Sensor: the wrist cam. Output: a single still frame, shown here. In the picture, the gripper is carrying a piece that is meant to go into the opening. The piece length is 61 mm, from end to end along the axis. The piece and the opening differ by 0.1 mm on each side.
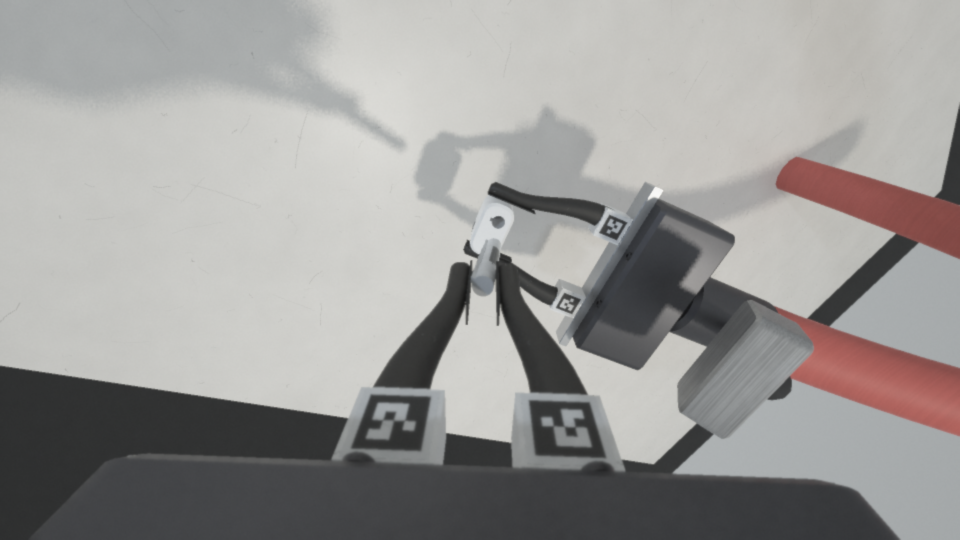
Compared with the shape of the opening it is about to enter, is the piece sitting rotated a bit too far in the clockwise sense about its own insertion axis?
Yes
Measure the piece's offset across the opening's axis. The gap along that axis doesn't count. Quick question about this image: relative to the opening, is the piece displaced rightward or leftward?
It's displaced leftward.
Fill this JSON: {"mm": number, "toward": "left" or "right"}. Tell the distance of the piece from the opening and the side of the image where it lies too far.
{"mm": 3, "toward": "left"}
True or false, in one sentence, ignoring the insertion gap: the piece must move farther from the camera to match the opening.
False, it must not move farther from the camera.
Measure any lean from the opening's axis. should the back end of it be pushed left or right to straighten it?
right
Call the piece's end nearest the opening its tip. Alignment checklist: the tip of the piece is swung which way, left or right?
right
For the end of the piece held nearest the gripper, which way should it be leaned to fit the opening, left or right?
right
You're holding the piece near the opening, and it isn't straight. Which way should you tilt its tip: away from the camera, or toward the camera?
toward
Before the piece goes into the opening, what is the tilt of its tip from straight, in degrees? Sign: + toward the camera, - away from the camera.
-8°
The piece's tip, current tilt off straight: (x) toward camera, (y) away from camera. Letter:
y
